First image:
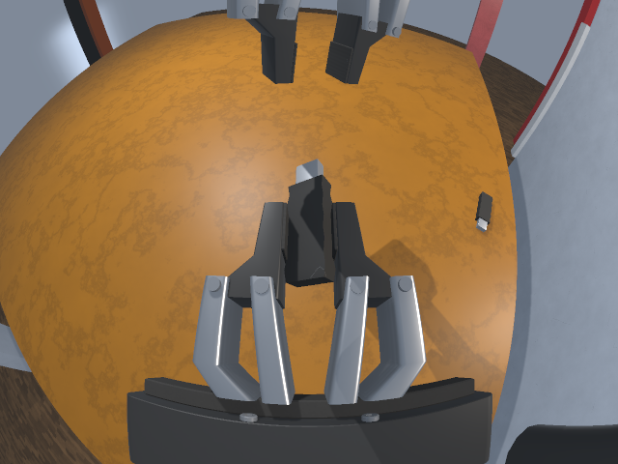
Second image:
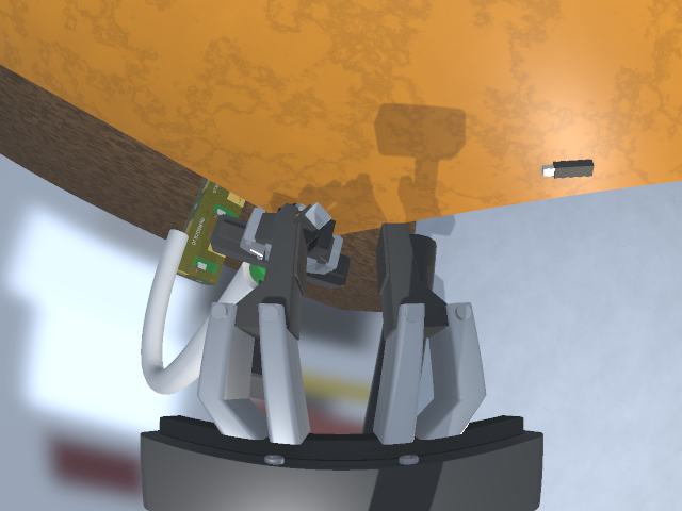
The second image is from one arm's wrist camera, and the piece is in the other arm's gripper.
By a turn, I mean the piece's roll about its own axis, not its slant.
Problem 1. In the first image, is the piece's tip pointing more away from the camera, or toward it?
away
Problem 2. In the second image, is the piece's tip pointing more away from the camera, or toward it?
toward
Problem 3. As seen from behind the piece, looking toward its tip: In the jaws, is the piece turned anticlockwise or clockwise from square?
anticlockwise
